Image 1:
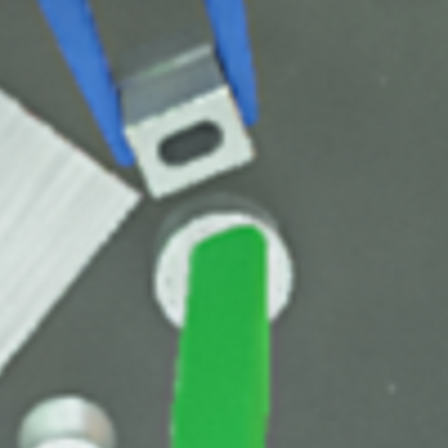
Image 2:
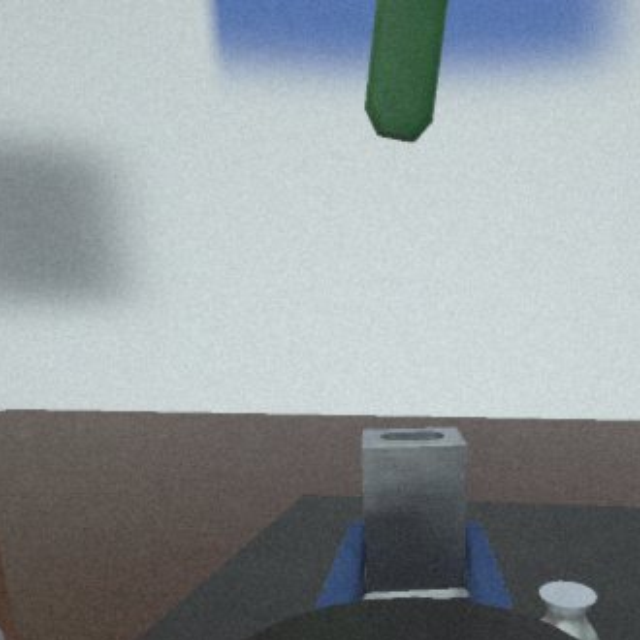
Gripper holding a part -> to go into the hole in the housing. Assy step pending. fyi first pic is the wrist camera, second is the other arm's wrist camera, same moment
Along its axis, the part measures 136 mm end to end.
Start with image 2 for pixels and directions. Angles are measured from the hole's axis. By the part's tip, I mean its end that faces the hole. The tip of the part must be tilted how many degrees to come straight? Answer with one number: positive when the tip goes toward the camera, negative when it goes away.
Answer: -5°

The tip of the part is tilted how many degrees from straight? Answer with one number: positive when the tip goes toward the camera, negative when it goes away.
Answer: +5°

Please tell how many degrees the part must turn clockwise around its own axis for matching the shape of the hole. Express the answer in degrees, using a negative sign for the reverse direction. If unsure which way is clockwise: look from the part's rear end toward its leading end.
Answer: 0

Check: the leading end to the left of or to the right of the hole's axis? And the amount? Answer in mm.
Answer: 2.5 mm left

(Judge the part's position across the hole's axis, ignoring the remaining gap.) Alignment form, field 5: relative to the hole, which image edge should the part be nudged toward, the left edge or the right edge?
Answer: Right edge

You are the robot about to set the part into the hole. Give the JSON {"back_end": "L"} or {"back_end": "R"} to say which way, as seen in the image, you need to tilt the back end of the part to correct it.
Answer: {"back_end": "L"}
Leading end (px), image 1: (228, 238)
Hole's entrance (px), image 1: (190, 144)
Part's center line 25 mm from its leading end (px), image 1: (225, 310)
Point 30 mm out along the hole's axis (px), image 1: (200, 186)
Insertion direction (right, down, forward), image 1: [-0.09, -0.47, 0.88]
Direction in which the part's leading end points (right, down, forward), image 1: [0.03, -0.58, 0.82]
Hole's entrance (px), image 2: (412, 436)
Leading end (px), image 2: (396, 136)
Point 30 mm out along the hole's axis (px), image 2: (410, 302)
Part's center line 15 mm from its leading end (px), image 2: (406, 53)
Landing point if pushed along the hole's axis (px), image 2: (401, 436)
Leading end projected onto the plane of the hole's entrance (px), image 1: (201, 140)

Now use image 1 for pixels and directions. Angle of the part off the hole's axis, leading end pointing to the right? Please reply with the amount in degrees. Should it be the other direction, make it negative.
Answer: 8

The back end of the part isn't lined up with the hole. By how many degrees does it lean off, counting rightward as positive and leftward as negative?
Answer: -8°
